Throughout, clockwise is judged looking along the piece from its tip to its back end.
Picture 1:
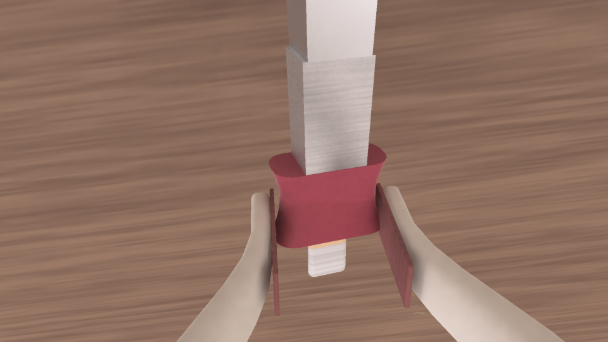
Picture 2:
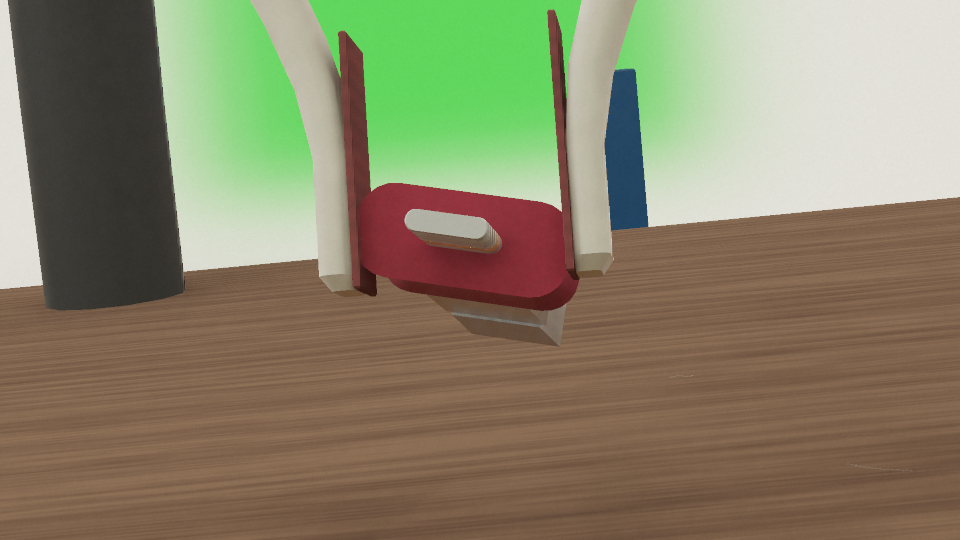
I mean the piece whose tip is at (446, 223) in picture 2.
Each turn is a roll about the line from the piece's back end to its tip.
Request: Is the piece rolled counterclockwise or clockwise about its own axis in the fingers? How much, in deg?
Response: 13° clockwise

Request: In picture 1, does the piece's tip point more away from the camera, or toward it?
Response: Away
